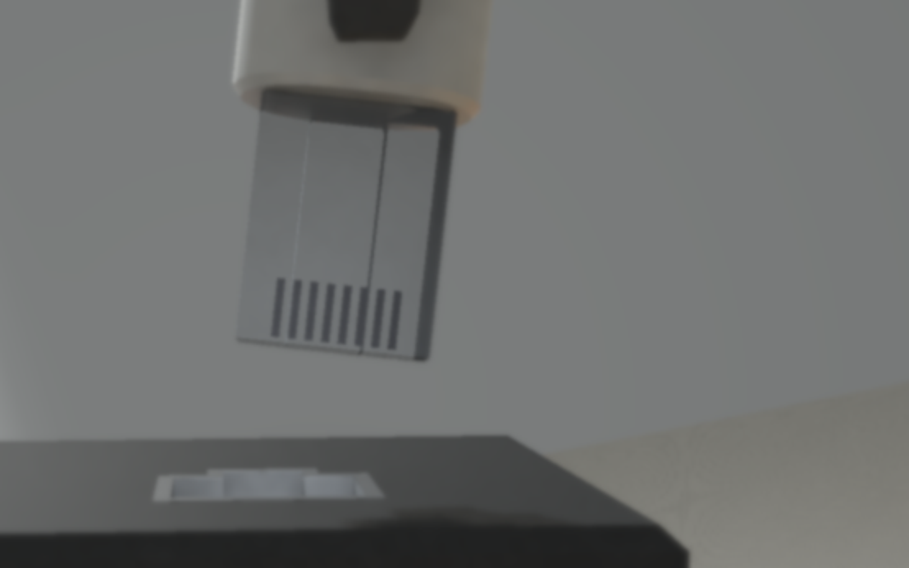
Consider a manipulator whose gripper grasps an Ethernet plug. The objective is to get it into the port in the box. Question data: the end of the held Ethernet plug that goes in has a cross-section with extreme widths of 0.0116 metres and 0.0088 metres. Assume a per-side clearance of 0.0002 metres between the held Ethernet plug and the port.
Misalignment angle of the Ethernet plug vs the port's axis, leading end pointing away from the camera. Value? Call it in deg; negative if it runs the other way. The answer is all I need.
-5
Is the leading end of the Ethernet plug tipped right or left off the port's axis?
left
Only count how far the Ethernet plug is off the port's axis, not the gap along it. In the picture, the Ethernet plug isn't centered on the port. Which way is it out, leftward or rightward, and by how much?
Rightward, 3.9 mm
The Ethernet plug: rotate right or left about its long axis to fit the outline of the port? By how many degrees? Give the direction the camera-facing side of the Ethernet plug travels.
right, 1°
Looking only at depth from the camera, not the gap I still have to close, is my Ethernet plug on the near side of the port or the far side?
It's on the near side.
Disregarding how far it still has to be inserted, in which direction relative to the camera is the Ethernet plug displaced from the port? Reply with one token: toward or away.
toward
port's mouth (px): (266, 487)
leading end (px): (328, 351)
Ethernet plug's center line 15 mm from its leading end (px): (354, 109)
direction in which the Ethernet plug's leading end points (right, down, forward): [-0.11, 0.99, 0.04]
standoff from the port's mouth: 8.8 mm
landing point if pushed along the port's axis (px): (328, 491)
